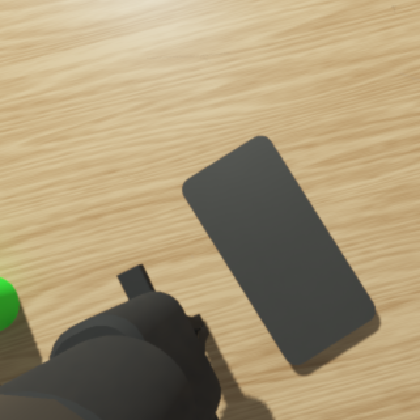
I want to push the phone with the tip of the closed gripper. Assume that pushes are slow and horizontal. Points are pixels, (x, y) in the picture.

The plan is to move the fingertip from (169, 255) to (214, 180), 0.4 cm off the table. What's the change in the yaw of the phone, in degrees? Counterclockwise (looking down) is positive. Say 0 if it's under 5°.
-17
